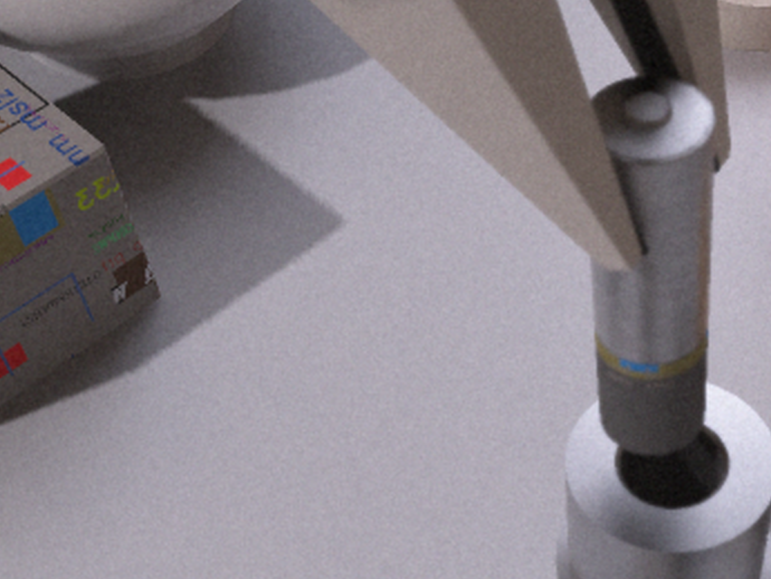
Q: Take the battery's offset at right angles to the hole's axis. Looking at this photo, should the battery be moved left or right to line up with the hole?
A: It should be moved right.
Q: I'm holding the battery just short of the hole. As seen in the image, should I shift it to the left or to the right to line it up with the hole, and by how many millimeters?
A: To the right, 3.1 mm
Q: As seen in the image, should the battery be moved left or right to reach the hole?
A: Right
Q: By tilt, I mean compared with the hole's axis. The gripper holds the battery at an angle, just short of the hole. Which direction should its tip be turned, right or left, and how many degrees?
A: Left, 2 degrees
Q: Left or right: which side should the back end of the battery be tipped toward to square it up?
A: Right
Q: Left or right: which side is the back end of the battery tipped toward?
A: Left
